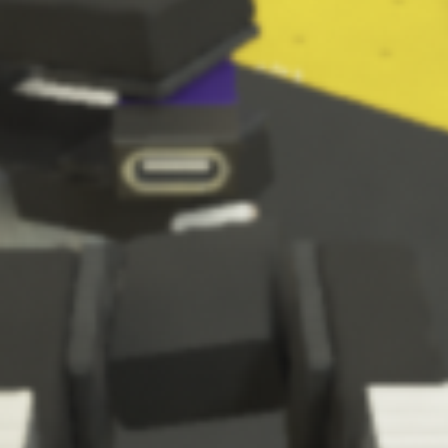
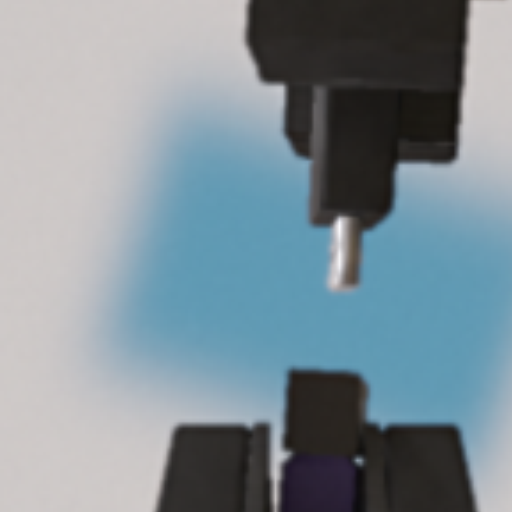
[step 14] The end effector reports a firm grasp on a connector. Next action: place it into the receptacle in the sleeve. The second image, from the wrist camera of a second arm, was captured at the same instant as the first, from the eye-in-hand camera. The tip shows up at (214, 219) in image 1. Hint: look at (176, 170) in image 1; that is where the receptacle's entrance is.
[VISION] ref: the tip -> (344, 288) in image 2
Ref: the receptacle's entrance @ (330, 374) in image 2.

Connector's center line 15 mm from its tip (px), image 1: (203, 309)
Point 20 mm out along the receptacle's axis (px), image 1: (174, 280)
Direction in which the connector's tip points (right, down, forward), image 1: [0.08, -0.53, 0.84]
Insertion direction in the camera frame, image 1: [0.00, -0.54, 0.84]
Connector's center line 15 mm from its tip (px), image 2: (352, 142)
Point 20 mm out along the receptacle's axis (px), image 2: (345, 175)
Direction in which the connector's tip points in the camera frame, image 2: [-0.06, 1.00, 0.03]
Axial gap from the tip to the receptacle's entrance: 9.2 mm
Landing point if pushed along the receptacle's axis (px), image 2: (337, 378)
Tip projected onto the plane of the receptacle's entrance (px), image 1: (213, 172)
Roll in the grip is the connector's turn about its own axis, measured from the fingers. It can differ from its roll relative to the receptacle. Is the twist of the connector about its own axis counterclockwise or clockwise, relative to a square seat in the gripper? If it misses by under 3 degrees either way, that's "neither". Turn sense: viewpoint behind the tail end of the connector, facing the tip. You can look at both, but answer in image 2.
Counterclockwise
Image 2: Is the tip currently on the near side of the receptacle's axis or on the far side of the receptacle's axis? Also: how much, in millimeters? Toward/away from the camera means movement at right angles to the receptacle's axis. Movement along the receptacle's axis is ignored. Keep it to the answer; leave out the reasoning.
3.7 mm to the far side
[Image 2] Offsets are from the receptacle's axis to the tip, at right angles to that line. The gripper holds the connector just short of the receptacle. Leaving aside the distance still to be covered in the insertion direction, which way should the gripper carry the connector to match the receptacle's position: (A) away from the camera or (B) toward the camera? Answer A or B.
B
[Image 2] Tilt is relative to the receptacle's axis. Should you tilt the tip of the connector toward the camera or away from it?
toward
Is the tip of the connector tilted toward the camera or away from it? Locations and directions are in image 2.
away
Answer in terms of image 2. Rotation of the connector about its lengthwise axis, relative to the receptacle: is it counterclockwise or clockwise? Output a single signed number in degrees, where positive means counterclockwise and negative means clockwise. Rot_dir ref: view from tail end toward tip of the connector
13
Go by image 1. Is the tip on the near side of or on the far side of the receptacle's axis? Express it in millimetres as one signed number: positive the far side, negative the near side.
0.3
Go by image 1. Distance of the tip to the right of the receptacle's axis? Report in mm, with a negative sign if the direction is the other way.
3.7
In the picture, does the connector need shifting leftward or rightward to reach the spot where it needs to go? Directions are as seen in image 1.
It needs shifting leftward.
